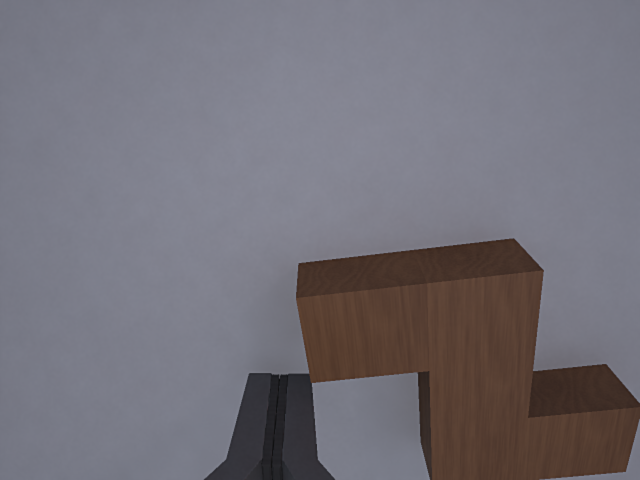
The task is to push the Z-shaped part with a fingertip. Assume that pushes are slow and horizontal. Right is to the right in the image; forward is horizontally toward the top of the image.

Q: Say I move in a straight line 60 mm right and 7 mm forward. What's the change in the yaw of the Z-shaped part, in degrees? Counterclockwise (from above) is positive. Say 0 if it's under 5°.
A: 0
